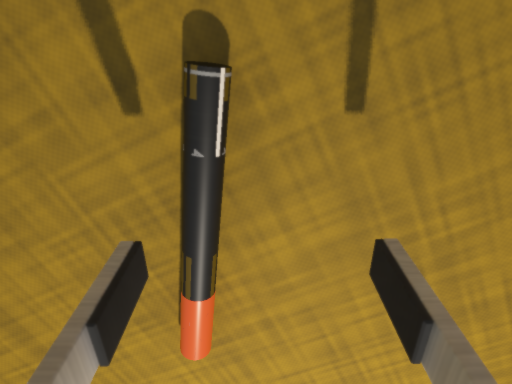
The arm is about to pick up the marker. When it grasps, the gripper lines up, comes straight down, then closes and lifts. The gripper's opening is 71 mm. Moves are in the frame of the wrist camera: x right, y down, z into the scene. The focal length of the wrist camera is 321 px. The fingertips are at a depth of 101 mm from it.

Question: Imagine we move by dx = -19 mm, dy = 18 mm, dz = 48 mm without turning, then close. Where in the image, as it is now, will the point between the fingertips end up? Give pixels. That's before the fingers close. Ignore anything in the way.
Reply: (216, 274)

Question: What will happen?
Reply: It's held firmly, and lifts cleanly.
